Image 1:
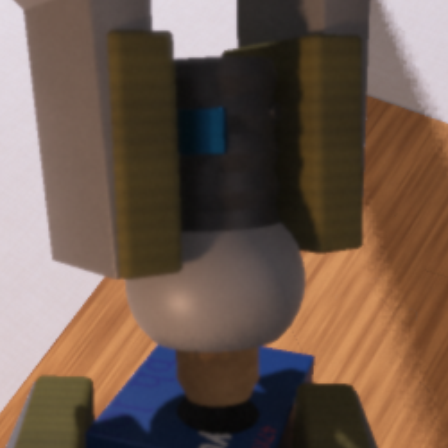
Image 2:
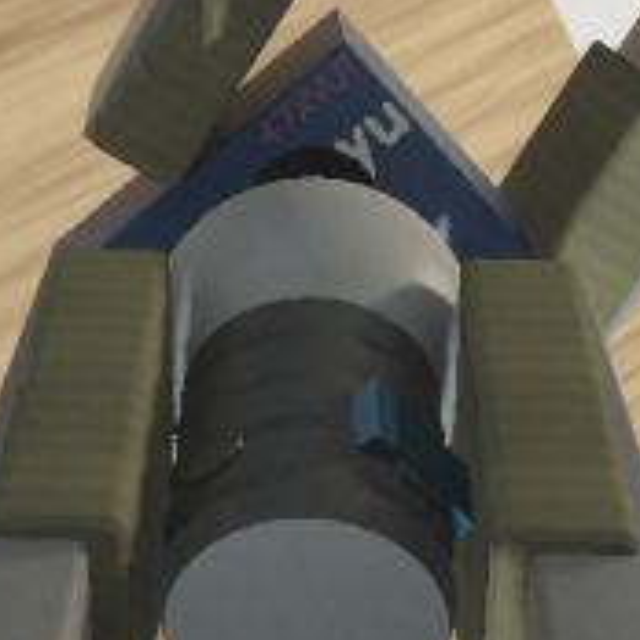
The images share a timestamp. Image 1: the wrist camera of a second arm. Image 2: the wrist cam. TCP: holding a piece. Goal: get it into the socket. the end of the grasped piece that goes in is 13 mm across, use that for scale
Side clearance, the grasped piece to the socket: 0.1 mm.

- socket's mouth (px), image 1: (218, 412)
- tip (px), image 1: (218, 395)
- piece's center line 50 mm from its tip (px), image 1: (207, 71)
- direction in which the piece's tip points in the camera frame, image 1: [0.04, 0.99, 0.16]
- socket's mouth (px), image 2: (313, 213)
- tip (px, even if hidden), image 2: (314, 223)
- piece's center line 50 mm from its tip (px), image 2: (306, 616)
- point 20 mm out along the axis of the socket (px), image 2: (322, 288)
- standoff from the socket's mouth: 0.003 m
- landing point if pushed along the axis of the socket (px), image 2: (313, 214)
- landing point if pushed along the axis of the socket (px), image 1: (217, 411)
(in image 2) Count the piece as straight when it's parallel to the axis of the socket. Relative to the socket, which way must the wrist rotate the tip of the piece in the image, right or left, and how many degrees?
Left, 4 degrees
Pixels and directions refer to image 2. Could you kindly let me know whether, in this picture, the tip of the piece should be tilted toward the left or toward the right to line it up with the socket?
The tip should be tilted toward the left.
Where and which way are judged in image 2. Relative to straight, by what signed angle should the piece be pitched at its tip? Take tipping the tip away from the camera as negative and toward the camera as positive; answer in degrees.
-13°
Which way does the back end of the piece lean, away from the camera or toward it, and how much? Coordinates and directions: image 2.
Away from the camera, 13 degrees.
